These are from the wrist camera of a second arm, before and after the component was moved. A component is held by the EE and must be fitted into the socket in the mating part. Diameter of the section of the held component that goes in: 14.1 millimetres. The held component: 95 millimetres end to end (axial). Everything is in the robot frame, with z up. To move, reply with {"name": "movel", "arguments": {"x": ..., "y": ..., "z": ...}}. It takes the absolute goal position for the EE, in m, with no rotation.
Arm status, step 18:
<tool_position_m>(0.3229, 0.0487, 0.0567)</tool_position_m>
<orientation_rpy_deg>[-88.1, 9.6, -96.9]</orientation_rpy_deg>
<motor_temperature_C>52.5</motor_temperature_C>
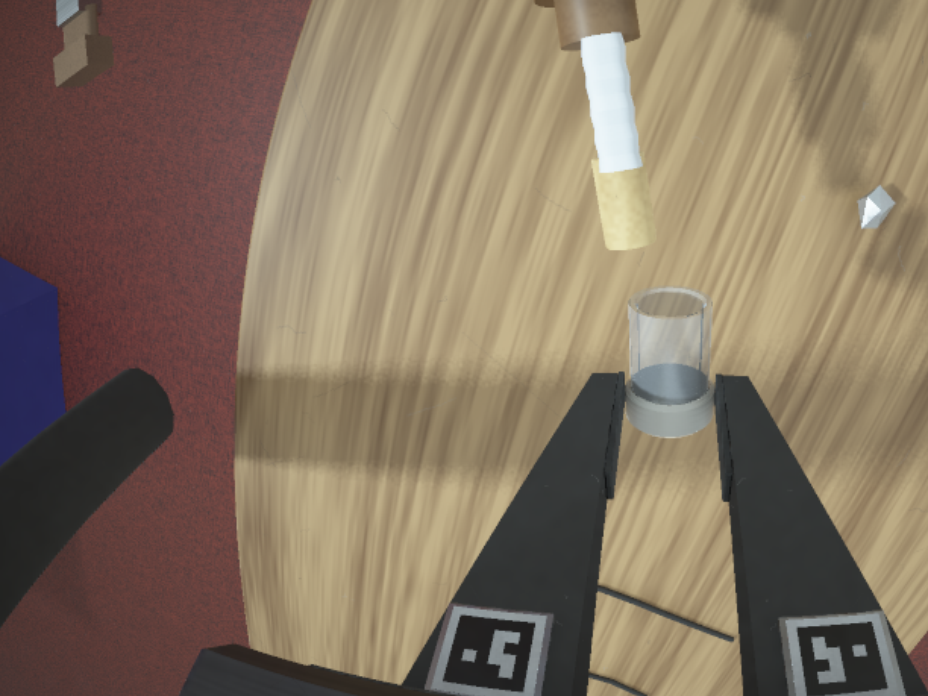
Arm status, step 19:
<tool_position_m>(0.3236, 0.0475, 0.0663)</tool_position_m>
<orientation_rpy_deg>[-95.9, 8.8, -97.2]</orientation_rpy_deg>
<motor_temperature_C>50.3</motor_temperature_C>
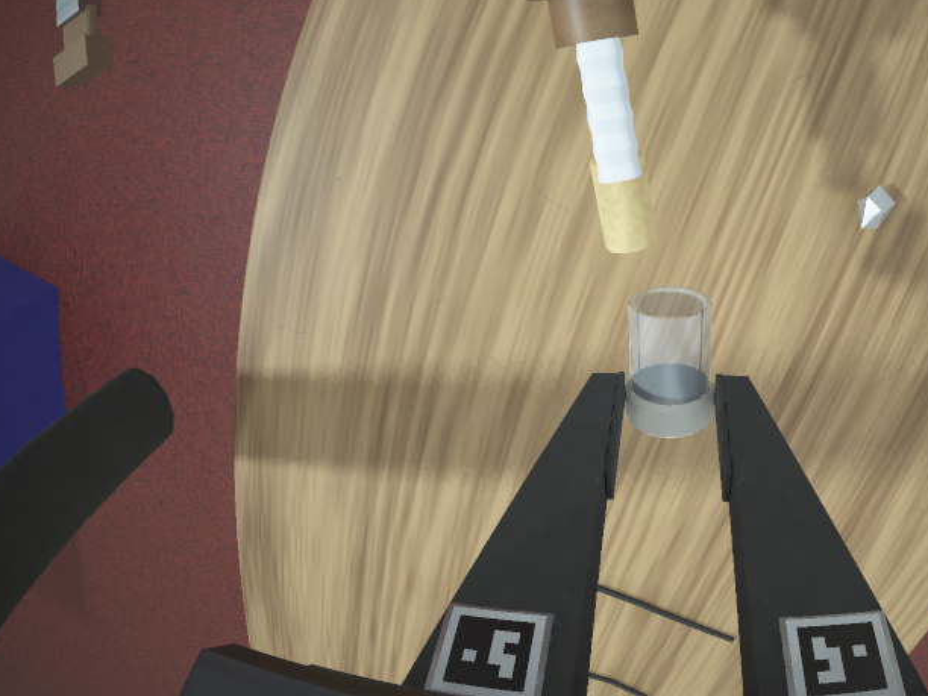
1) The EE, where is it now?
(0.3236, 0.0475, 0.0663)
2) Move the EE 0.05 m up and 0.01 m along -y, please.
{"name": "movel", "arguments": {"x": 0.3236, "y": 0.0375, "z": 0.1163}}
